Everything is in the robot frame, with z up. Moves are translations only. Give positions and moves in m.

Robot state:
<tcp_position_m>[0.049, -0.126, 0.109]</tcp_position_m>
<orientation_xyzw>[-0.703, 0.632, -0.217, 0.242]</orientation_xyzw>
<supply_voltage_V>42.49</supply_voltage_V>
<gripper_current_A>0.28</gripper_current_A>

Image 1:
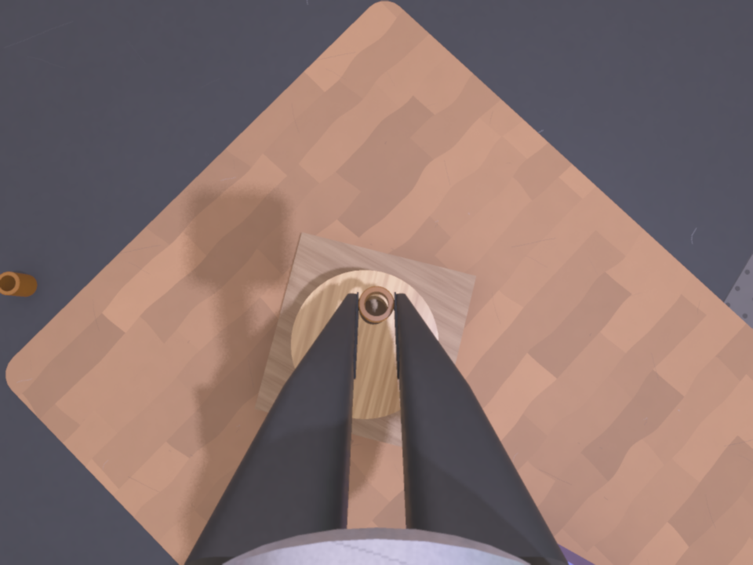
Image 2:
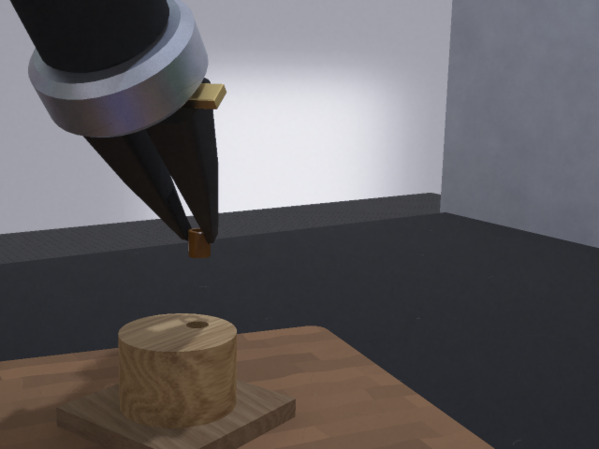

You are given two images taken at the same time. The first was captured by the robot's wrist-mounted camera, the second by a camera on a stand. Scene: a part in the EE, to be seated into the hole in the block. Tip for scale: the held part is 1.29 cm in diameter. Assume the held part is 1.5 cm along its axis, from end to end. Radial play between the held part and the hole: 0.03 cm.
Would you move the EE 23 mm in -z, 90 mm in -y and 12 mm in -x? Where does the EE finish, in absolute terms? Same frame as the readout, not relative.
[0.037, -0.216, 0.086]
